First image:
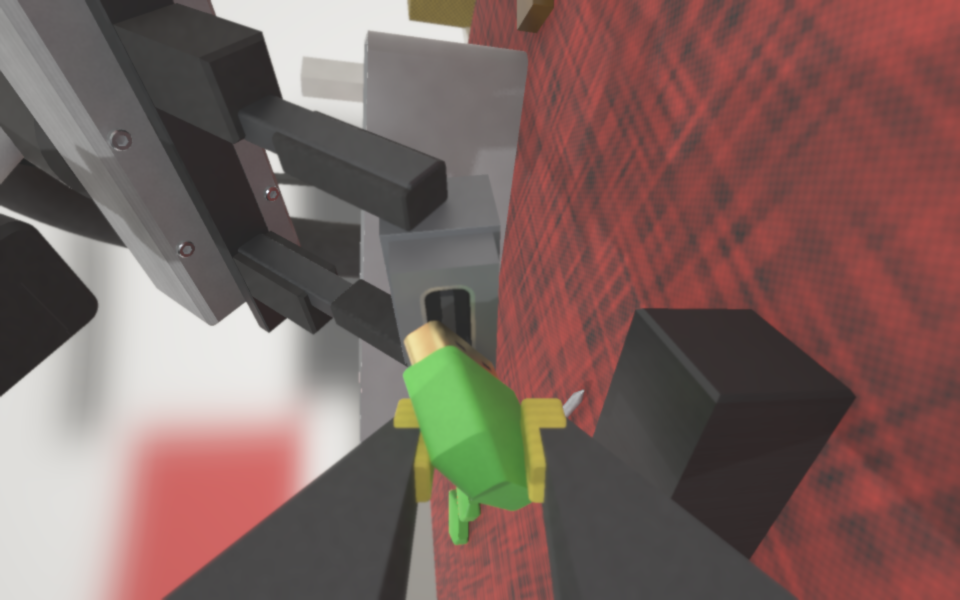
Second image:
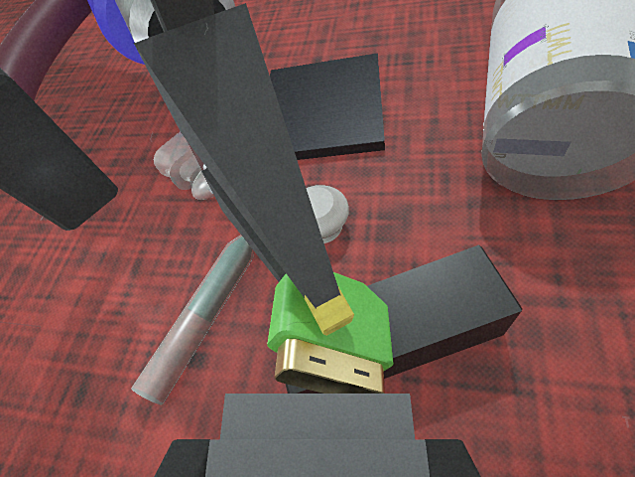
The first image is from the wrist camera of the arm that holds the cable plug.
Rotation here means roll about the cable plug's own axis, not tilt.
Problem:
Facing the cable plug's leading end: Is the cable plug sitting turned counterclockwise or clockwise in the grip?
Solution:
clockwise

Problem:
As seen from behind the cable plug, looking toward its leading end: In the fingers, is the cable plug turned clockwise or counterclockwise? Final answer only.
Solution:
counterclockwise

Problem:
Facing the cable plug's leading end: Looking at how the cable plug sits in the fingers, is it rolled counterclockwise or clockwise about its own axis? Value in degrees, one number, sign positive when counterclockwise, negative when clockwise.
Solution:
-27

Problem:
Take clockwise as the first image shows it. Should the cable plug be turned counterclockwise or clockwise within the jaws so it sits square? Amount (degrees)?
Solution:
clockwise, 27°
